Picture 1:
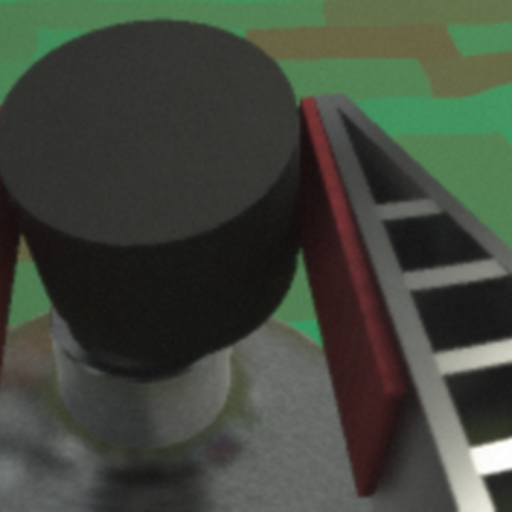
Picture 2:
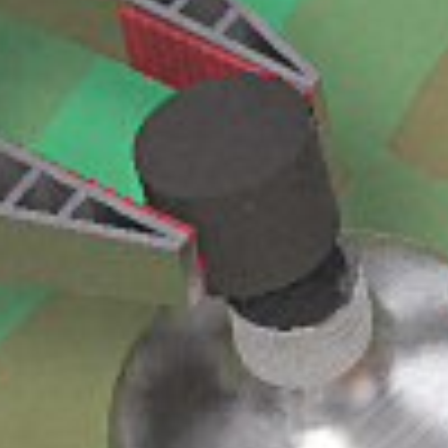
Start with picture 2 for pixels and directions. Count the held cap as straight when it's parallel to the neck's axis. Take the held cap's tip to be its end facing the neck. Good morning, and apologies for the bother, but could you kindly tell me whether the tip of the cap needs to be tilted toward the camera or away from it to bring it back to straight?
Away
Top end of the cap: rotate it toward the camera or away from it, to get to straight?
Toward
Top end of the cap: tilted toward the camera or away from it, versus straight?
Away
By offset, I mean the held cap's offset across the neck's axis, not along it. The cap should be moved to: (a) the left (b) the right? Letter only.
b
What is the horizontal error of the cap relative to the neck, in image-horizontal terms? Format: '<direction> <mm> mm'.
left 3.8 mm
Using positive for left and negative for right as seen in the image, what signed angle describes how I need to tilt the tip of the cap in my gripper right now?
3.6°
